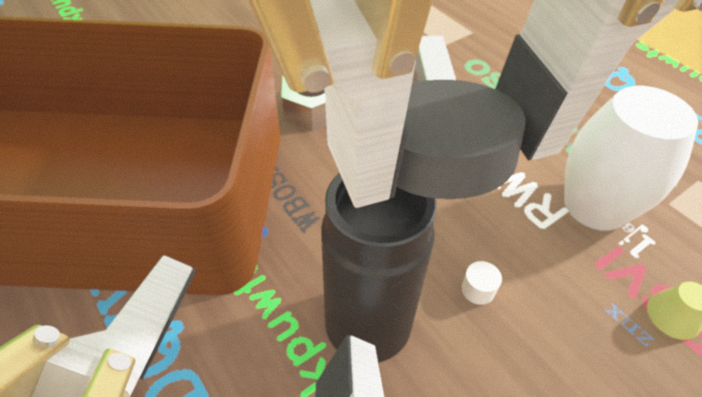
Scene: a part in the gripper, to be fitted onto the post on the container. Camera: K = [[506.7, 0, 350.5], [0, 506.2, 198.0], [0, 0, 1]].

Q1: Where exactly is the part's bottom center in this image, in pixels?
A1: (443, 154)
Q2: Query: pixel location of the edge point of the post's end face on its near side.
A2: (371, 242)
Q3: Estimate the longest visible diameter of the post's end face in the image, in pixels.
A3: 108 px
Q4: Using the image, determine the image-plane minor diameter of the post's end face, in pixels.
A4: 82 px
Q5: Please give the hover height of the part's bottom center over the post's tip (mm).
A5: 15.4 mm
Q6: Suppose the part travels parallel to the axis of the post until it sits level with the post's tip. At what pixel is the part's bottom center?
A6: (435, 190)
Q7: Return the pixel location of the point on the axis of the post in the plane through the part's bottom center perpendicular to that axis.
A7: (384, 162)
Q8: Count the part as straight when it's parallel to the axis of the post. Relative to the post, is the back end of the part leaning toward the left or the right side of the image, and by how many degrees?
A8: Toward the left side, 6 degrees
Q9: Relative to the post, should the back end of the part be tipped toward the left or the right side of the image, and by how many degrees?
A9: Toward the right side, 6 degrees
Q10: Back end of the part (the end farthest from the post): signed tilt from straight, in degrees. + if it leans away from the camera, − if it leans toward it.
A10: 10°
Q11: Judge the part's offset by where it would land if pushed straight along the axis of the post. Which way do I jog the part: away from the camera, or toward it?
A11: toward
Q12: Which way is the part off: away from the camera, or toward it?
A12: away
